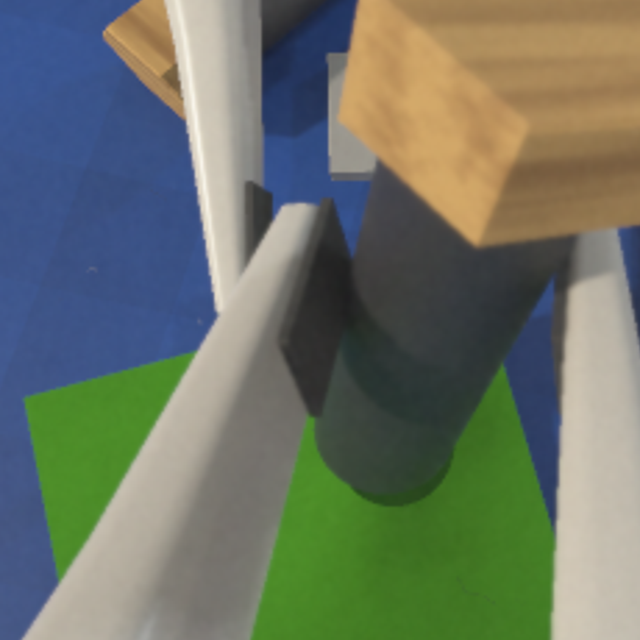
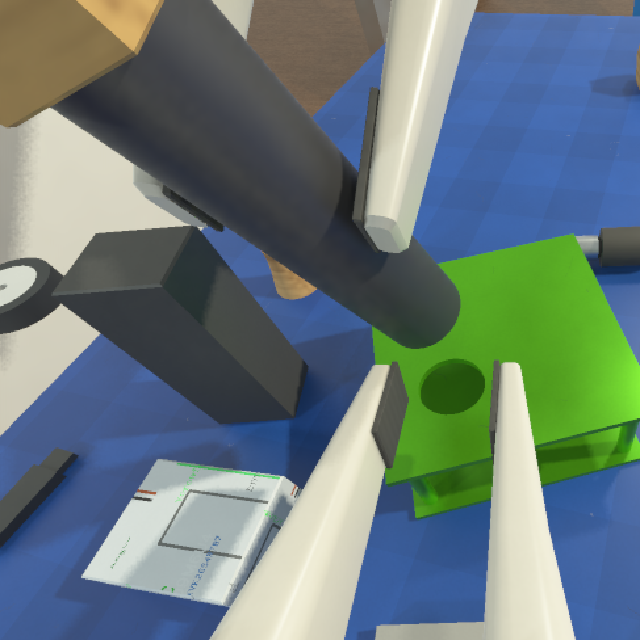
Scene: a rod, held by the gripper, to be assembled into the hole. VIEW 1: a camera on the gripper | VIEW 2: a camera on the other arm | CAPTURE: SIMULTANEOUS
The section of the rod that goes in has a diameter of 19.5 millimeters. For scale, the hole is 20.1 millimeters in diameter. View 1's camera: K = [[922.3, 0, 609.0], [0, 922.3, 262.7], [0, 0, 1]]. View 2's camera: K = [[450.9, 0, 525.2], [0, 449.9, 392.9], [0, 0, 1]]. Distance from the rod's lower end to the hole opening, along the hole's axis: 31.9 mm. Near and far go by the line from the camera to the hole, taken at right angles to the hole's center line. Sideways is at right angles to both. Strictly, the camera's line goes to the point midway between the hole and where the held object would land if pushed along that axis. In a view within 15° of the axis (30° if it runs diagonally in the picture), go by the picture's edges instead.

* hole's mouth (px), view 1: (396, 447)
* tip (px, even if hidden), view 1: (384, 430)
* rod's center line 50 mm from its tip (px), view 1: (461, 240)
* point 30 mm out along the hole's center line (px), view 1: (386, 433)
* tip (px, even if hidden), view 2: (425, 312)
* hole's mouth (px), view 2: (451, 385)
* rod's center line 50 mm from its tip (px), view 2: (251, 157)
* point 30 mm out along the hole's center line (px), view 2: (426, 317)
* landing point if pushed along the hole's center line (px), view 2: (452, 386)
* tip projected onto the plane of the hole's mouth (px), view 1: (395, 446)
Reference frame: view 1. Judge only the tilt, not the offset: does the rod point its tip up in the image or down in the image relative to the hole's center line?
down
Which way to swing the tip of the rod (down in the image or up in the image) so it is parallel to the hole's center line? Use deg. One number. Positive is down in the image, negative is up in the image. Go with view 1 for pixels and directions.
-17.5
